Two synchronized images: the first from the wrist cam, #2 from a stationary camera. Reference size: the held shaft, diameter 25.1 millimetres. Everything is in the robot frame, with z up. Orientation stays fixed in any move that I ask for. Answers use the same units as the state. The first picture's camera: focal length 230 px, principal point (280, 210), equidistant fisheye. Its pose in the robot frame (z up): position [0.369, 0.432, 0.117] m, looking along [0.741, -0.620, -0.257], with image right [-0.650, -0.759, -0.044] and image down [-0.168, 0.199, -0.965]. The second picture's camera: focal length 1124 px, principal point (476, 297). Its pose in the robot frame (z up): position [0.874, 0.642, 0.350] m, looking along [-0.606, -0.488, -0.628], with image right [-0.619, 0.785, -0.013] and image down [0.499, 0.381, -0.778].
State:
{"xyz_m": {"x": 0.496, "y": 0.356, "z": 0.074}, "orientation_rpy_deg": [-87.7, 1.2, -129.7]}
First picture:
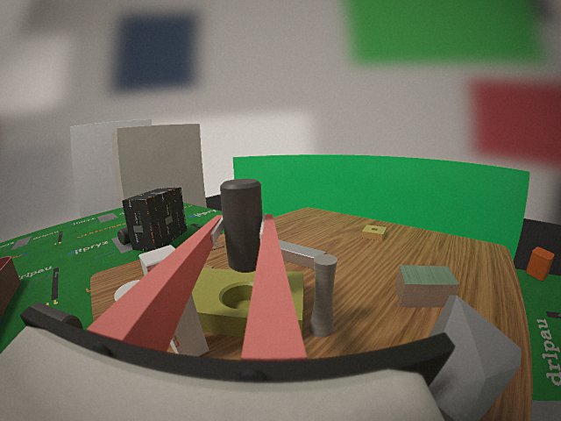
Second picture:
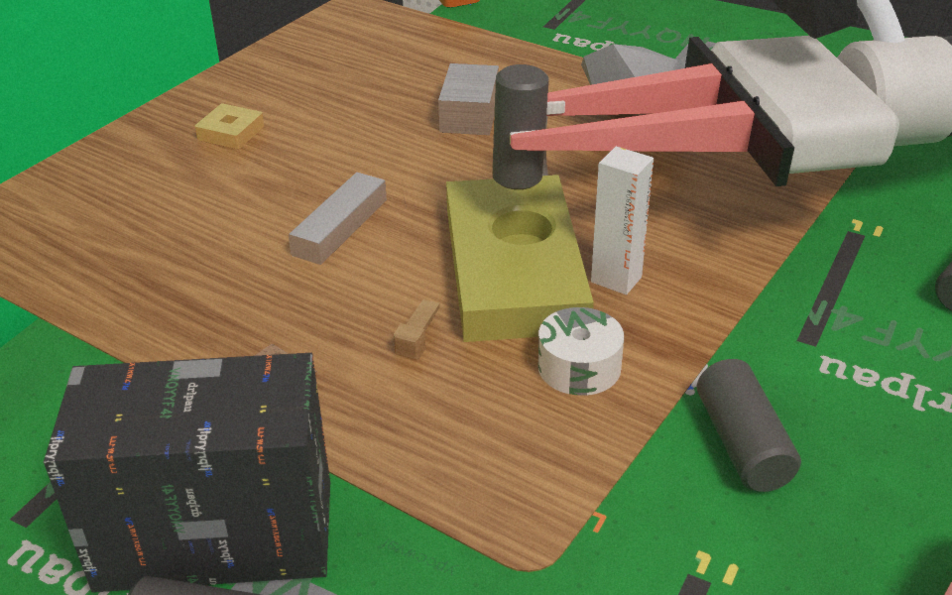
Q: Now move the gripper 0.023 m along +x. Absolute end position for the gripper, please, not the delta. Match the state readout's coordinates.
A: {"x": 0.519, "y": 0.356, "z": 0.074}
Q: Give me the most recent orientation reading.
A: [-87.7, 1.2, -129.7]
